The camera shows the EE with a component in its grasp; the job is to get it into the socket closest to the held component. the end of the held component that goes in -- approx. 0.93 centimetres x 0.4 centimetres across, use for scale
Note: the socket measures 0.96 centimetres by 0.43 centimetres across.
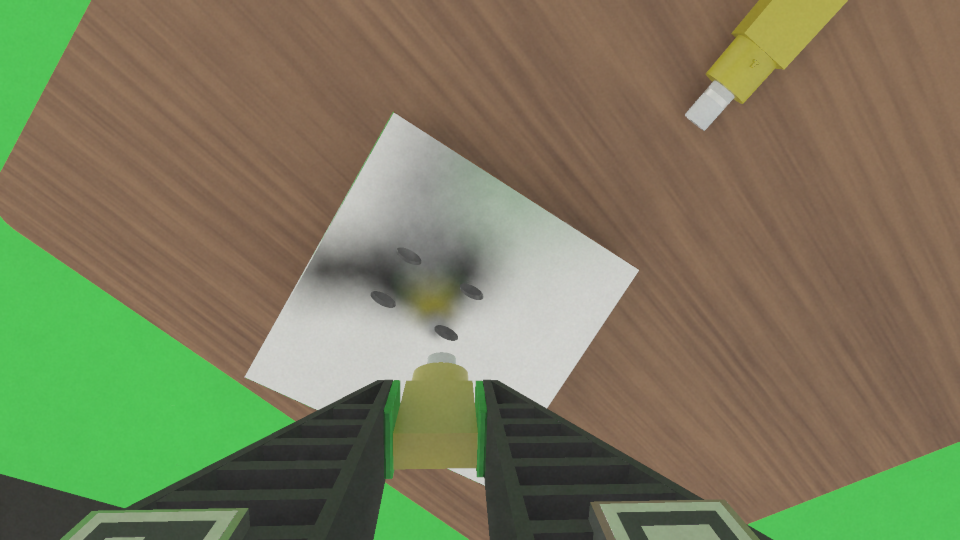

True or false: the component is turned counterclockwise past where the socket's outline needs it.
True

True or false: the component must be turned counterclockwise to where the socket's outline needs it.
False

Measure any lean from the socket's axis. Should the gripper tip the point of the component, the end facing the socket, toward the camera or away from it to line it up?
Toward the camera

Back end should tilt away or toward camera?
away

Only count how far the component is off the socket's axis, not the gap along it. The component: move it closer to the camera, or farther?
Closer

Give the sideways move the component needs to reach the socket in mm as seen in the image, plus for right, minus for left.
+2.5 mm

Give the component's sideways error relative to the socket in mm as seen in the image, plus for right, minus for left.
-2.5 mm

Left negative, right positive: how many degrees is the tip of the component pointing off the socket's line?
4°

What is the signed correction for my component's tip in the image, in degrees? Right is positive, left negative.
-4°
